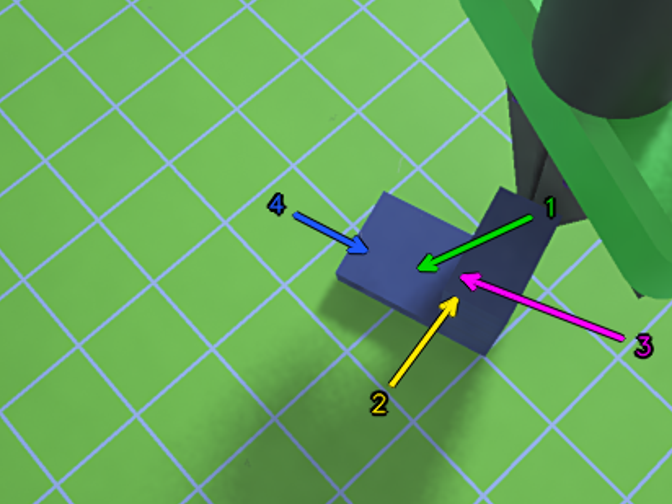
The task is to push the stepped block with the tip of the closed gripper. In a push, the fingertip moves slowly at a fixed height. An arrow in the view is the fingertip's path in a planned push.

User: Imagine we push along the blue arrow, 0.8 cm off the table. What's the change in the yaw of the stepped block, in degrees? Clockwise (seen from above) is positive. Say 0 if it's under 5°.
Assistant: 0
